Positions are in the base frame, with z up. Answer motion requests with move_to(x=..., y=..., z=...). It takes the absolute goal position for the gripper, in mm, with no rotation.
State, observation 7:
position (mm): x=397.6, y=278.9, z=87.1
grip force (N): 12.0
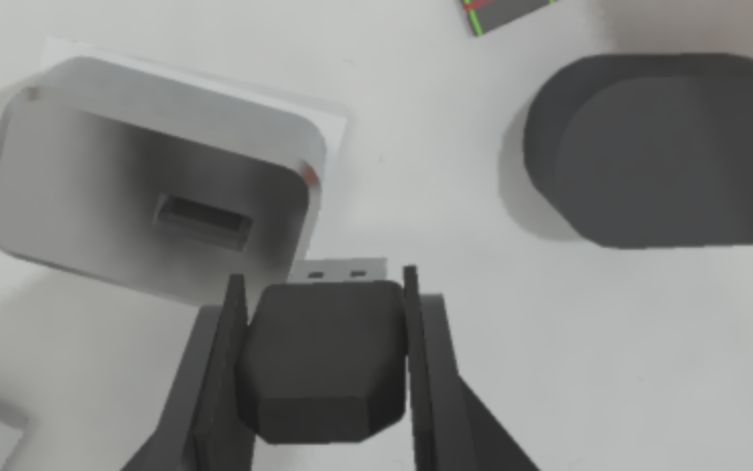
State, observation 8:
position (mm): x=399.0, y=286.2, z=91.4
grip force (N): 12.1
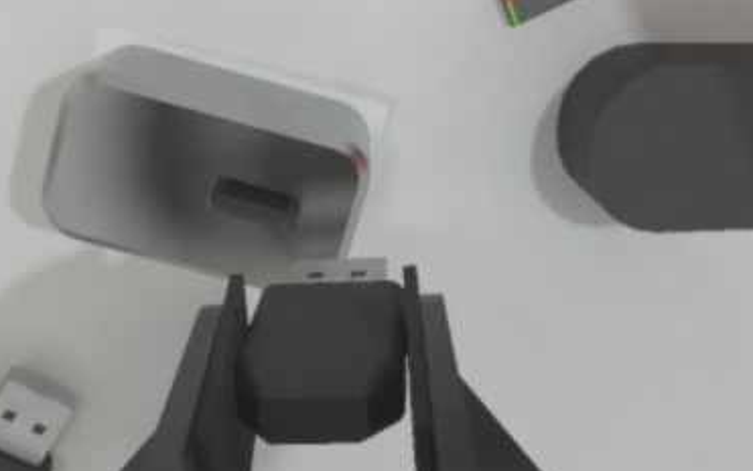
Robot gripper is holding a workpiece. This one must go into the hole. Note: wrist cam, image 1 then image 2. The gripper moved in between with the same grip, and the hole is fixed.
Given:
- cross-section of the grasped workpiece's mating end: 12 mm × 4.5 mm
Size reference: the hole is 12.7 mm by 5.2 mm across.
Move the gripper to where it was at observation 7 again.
move_to(x=397.6, y=278.9, z=87.1)
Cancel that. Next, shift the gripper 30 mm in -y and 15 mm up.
move_to(x=399.0, y=256.2, z=106.4)
